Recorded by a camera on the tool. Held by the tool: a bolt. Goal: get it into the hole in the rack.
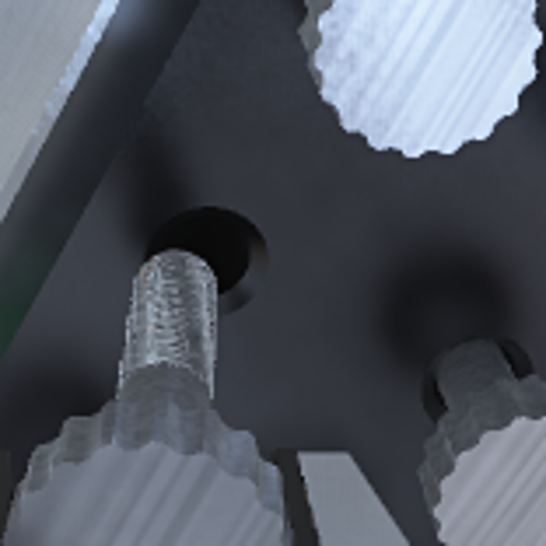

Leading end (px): (175, 287)
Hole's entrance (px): (206, 264)
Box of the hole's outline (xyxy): [160, 221, 252, 305]
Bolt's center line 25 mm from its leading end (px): (167, 369)
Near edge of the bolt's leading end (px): (168, 250)
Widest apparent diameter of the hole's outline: 93 px
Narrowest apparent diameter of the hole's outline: 82 px
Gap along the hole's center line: 6.3 mm
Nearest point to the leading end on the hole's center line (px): (212, 287)
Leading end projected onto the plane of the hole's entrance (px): (171, 263)
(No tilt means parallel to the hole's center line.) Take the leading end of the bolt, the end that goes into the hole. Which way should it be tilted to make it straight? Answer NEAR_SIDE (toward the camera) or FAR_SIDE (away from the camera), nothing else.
NEAR_SIDE
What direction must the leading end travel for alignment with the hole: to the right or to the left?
Right
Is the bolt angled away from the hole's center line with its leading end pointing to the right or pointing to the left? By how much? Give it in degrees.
5° right
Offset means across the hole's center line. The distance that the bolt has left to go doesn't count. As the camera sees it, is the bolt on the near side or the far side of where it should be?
the near side
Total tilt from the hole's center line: 10°
